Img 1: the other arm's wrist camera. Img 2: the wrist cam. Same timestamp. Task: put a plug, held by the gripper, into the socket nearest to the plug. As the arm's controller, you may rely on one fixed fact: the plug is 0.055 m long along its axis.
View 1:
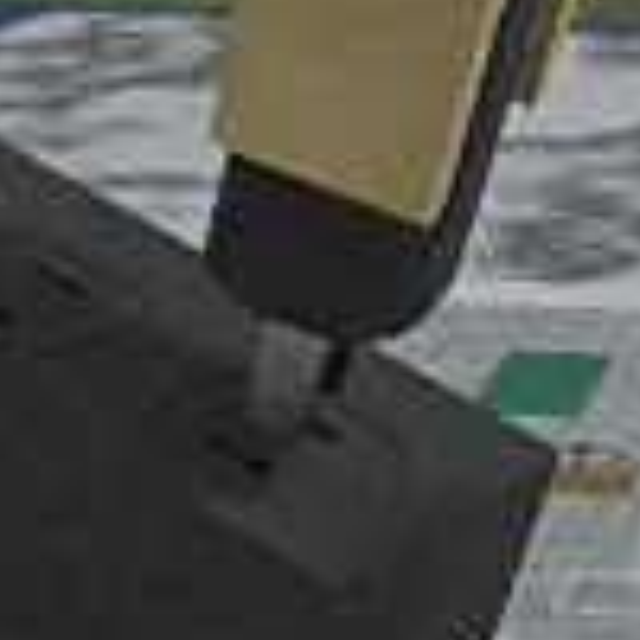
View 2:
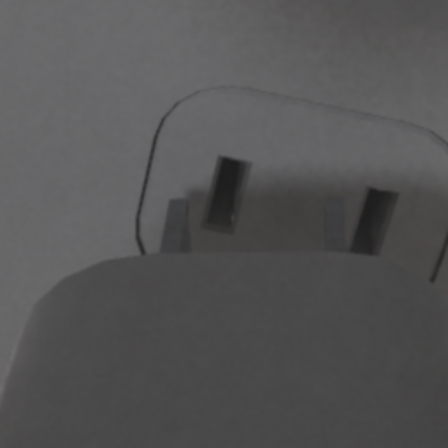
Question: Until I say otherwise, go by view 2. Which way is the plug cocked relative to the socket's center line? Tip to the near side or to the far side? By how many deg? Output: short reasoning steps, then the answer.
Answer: If it were straight, the plug would be seen about 38° from end-on
It's seen about 39° from end-on
Its back end leans 39 - 38 = 1° to the far side, so its tip points to the near side
Answer: Near side, 1°

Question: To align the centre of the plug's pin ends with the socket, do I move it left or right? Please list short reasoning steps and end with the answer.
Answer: Tip at (258, 225), socket at (299, 210)
Gap along the axis ≈ 2.4 mm
Pushed straight in, it lands at (260, 208)
Its miss has a component of 39.3 px left
Scale that way ≈ 11.77 px/mm
Offset = 39.3 / 11.77 = 3.3 mm
Answer: Right

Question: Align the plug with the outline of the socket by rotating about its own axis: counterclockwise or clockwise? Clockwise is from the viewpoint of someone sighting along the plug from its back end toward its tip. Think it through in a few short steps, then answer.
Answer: Across its tip, its midline runs from (172, 226) to (343, 224)
Matched to the socket, that would run from (173, 210) to (340, 241)
So it's rolled about 14° counterclockwise
Answer: Clockwise

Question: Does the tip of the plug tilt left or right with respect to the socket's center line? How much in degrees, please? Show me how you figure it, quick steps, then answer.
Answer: Tip at (258, 225)
20 mm back along its center line: (244, 419)
If it were straight, that would be at (237, 415)
The difference has a component of 6.7 px right
At about 15.04 px/mm, that's 6.7 / 15.04 = 0.4 mm
Its back end leans asin(0.4 / 20) = 1° that way, so its tip points left
Answer: Left, 1°
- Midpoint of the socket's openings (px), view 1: (273, 438)
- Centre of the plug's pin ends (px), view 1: (293, 407)
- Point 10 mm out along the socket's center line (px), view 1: (299, 353)
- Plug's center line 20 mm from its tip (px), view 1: (341, 233)
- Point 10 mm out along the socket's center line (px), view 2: (294, 291)
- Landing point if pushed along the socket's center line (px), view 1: (286, 427)

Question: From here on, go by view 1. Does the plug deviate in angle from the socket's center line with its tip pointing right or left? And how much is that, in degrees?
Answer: Right, 1°

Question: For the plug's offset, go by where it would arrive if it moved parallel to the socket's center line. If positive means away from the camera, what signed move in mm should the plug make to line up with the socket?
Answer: -3.2 mm

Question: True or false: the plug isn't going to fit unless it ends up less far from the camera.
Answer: True
